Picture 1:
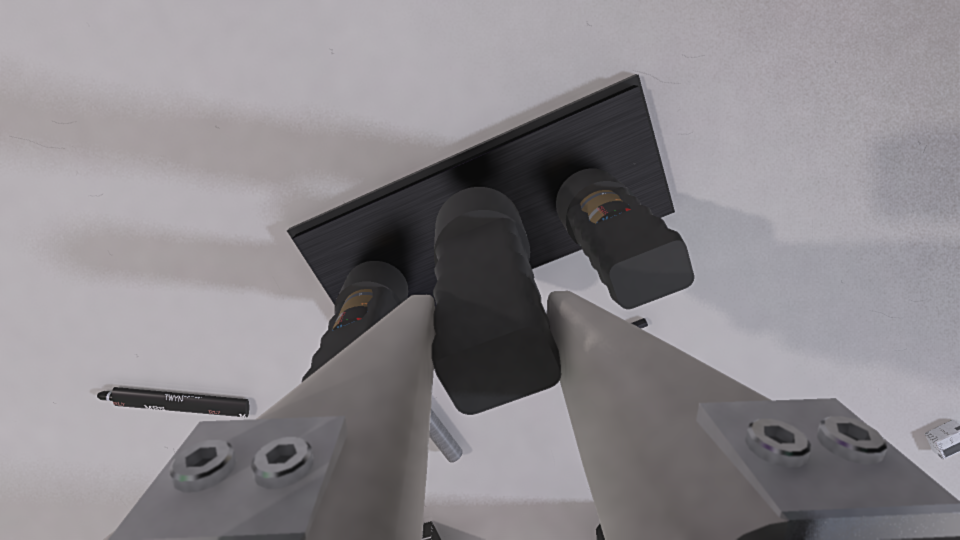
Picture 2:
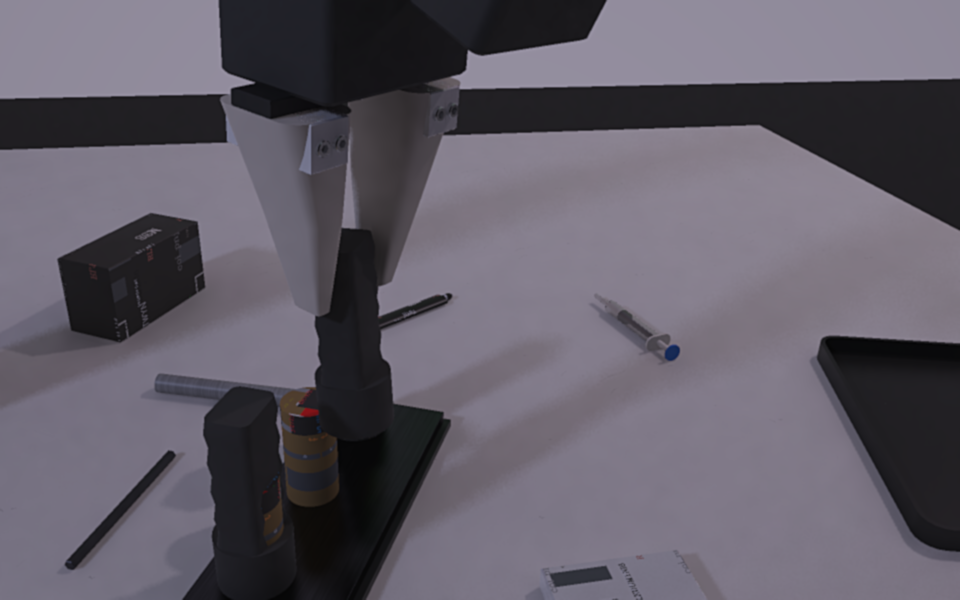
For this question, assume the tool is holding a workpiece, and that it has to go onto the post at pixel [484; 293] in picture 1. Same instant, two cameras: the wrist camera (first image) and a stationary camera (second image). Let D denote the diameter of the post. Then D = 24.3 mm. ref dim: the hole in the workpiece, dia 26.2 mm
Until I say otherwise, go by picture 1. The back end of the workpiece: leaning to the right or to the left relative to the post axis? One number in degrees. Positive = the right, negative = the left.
1
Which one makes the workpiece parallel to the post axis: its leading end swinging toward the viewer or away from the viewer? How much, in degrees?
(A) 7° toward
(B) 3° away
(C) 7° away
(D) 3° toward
B
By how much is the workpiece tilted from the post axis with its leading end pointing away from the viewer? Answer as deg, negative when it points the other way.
-3
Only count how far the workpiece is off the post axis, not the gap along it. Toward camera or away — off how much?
28.5 mm toward the camera.
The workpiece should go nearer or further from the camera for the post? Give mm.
Further, 28.5 mm.
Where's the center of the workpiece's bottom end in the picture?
(478,227)
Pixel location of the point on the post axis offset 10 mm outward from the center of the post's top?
(485,305)
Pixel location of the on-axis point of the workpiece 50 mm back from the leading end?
(488,296)
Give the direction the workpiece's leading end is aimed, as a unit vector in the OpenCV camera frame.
[-0.06, -0.47, 0.88]
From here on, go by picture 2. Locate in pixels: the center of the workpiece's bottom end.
(357,418)
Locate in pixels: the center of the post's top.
(307,401)
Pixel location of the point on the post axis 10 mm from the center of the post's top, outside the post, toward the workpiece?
(306,382)
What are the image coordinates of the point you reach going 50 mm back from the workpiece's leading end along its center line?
(347,315)
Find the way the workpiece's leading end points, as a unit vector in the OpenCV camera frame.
[0.02, 0.90, 0.43]
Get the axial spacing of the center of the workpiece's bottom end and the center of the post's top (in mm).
1.7 mm
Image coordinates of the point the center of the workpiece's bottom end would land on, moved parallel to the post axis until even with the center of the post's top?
(357,422)
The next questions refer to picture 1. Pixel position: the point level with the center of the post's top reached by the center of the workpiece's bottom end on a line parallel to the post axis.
(478,226)
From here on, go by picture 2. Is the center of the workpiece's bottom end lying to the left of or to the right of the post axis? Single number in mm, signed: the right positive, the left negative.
21.1
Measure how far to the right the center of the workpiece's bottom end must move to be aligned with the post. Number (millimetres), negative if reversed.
-21.1
